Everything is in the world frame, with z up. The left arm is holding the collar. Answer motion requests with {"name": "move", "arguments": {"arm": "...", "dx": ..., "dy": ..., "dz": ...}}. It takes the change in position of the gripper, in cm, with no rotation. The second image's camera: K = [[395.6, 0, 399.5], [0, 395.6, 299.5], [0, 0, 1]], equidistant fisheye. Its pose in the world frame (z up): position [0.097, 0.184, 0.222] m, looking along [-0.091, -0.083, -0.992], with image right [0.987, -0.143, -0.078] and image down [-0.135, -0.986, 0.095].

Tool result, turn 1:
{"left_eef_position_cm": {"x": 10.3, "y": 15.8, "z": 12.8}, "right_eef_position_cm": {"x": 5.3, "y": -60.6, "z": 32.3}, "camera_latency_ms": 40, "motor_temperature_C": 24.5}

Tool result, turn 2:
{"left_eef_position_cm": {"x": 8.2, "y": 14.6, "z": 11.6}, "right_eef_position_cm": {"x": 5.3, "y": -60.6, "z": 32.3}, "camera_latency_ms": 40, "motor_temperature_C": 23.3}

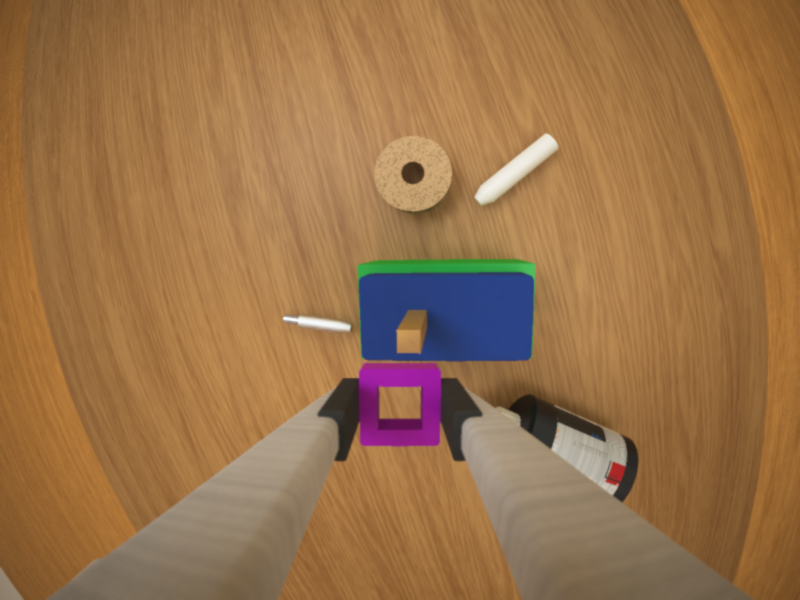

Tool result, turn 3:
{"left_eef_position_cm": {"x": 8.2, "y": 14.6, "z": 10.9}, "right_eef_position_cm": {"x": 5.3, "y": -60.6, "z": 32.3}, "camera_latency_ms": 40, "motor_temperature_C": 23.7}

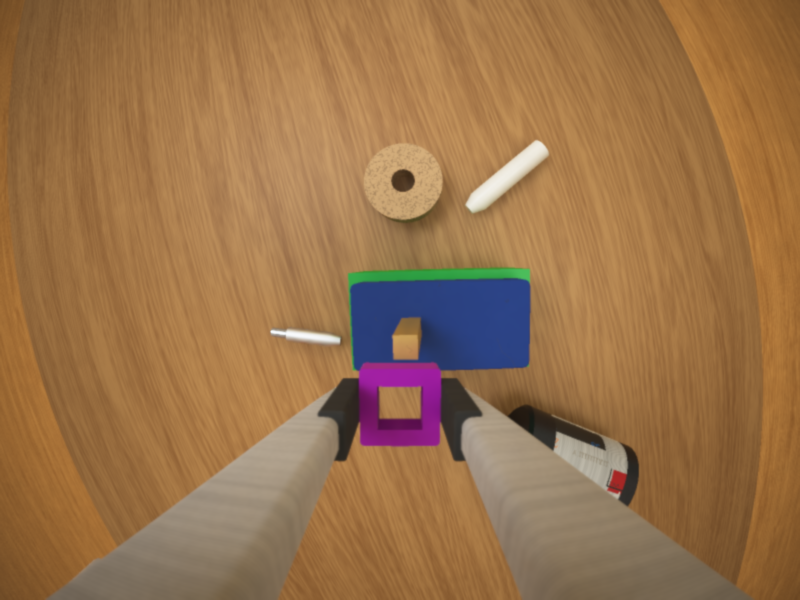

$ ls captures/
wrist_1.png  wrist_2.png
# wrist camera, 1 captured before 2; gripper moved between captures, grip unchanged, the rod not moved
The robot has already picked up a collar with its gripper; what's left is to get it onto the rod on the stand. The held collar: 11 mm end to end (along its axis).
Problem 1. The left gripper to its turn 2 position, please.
{"name": "move", "arguments": {"arm": "left", "dx": 0.0, "dy": 0.0, "dz": 0.7}}
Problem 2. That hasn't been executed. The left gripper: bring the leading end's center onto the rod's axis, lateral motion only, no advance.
{"name": "move", "arguments": {"arm": "left", "dx": 0.4, "dy": 1.5, "dz": 0.0}}
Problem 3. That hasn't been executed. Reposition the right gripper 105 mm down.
{"name": "move", "arguments": {"arm": "right", "dx": 0.0, "dy": 0.0, "dz": -10.5}}
